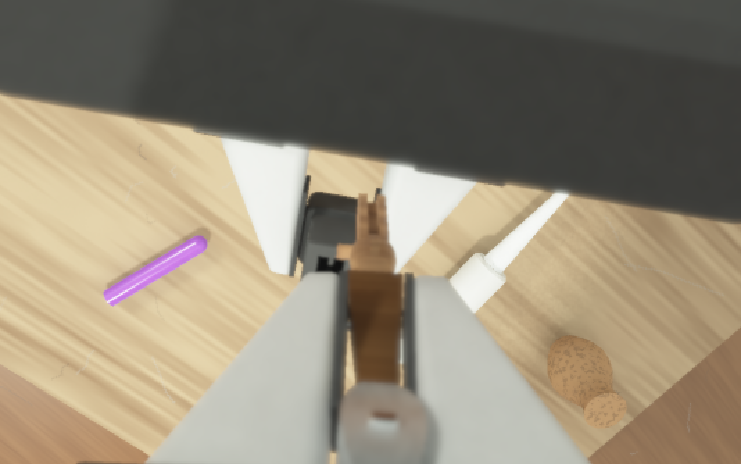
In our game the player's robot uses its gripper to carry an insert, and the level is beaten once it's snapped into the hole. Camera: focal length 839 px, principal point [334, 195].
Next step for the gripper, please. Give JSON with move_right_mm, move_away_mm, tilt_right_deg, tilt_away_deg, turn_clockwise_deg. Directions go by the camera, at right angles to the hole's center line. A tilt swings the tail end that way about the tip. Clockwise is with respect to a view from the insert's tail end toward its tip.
{"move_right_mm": -6.1, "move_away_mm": 19.8, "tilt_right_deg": -2, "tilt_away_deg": -2, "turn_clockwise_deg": 5}

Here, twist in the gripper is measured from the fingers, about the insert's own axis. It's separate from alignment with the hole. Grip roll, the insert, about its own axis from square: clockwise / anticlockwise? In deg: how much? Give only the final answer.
4.0° clockwise

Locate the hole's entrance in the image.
[329, 270]

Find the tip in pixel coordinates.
[371, 206]

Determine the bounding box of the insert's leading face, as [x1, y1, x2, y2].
[356, 193, 385, 219]

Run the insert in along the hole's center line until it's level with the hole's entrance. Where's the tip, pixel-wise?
[372, 171]

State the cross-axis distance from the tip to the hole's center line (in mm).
20.7
